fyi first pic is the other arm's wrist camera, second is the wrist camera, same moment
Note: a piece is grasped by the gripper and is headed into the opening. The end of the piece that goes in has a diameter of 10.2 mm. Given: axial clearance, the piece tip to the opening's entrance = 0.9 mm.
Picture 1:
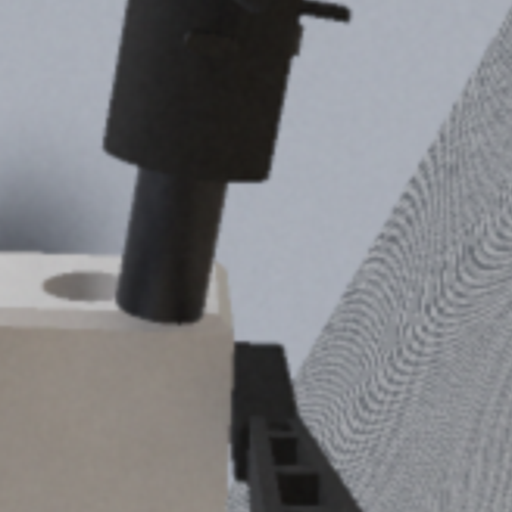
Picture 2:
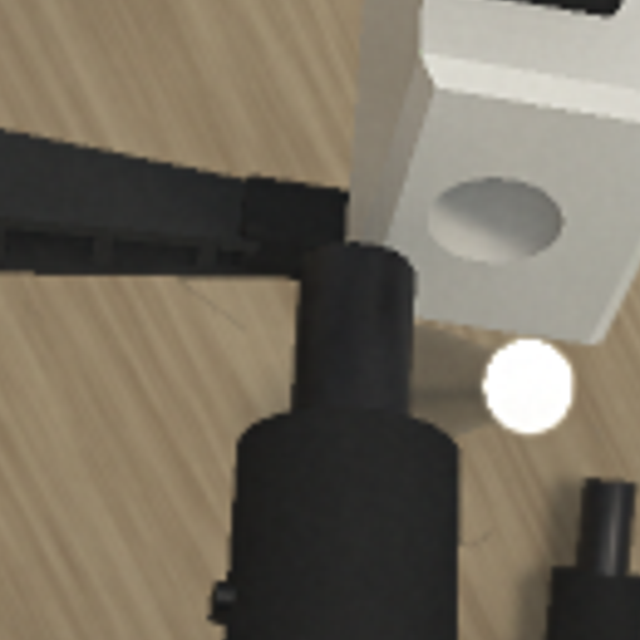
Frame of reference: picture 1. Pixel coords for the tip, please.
(158, 310)
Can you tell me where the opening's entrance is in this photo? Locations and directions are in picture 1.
(89, 286)
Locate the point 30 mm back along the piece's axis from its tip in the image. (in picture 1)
(206, 50)
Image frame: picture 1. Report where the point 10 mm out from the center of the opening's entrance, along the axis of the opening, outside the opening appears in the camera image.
(90, 206)
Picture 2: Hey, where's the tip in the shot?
(357, 269)
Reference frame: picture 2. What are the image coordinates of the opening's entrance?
(494, 221)
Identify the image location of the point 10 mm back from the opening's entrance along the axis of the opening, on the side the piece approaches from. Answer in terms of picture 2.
(492, 317)
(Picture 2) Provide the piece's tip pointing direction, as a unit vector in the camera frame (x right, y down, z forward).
[0.04, -0.90, 0.43]
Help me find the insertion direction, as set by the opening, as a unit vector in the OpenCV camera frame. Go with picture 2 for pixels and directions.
[0.05, -0.83, 0.56]
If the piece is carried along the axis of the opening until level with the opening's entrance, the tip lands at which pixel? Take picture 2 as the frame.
(357, 261)
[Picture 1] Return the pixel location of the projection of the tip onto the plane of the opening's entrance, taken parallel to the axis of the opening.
(158, 317)
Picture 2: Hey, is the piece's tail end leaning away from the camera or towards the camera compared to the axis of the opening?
Away
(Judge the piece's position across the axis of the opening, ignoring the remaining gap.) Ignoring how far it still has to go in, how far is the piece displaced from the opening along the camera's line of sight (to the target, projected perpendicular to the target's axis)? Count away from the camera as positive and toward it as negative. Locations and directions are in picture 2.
+6.5 mm
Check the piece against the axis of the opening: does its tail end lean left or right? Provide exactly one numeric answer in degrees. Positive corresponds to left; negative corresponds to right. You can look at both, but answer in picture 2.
-1
